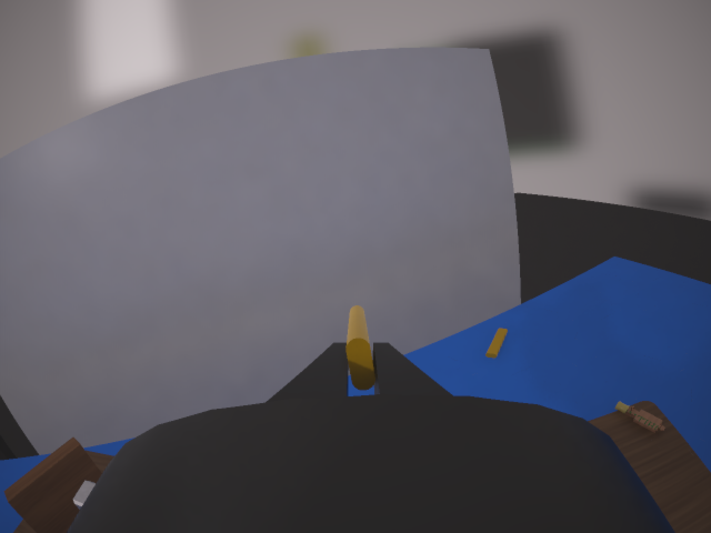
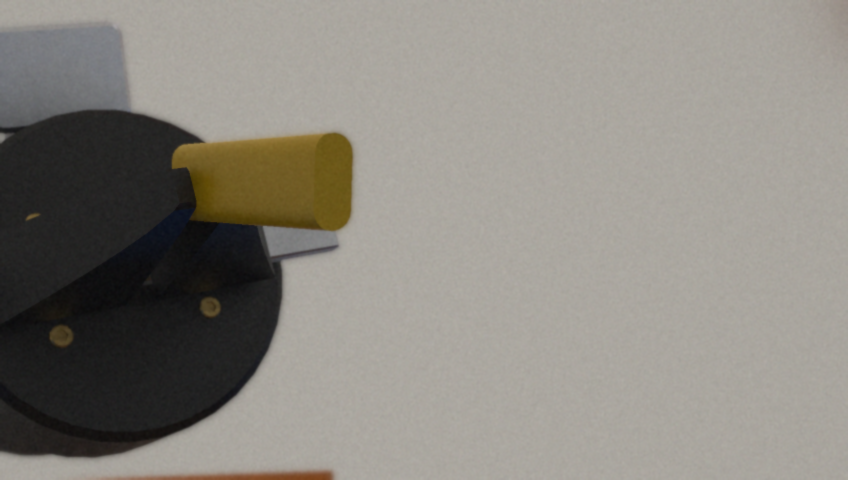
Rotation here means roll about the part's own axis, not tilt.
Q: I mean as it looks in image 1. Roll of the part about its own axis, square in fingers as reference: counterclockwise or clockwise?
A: counterclockwise
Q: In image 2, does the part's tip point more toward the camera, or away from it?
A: toward
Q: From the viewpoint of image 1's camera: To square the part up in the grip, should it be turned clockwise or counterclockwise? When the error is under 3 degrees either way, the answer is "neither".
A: clockwise
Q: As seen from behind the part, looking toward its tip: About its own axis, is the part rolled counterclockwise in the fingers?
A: yes
